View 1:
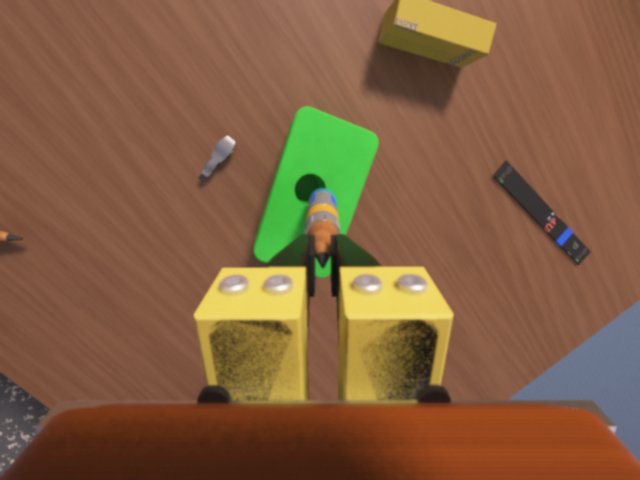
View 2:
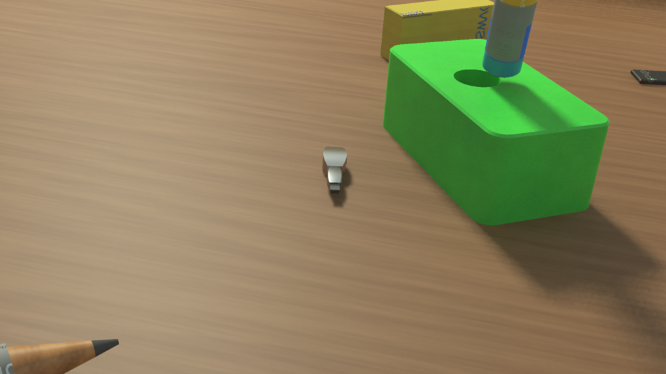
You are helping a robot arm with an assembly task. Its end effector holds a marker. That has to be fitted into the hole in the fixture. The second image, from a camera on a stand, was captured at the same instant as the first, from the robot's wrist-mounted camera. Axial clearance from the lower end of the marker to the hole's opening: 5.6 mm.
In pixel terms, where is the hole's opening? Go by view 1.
(310, 189)
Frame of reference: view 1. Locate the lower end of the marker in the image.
(322, 201)
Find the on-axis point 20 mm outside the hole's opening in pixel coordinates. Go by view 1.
(315, 192)
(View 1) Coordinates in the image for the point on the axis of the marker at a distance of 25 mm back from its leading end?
(322, 213)
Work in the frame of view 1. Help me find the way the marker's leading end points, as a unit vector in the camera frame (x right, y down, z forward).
[0.01, -0.39, 0.92]
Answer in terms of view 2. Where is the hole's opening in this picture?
(477, 78)
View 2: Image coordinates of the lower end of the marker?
(501, 67)
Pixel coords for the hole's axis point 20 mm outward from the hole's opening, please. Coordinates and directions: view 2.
(484, 33)
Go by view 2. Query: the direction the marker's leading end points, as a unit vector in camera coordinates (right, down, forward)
[-0.04, 0.73, 0.68]
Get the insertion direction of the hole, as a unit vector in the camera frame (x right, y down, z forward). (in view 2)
[-0.06, 0.87, 0.49]
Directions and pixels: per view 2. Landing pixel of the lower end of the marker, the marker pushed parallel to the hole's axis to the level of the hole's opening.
(499, 79)
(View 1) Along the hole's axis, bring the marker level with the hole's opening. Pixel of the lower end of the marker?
(321, 200)
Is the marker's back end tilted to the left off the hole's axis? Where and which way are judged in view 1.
yes
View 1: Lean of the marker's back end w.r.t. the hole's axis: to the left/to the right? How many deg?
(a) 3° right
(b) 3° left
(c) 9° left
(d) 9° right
c
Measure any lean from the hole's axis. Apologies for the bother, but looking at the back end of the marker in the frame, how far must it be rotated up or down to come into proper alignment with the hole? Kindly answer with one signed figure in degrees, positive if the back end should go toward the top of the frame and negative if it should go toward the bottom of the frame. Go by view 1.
+10°
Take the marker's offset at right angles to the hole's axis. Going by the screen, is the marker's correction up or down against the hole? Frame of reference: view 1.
The correction is up on the screen.
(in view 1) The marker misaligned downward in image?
Yes
